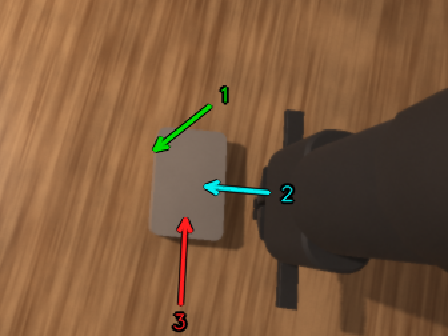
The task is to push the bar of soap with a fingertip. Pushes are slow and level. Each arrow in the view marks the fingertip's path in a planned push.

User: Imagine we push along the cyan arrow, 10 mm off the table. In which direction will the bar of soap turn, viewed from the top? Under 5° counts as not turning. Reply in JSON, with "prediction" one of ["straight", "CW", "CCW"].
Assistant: {"prediction": "straight"}
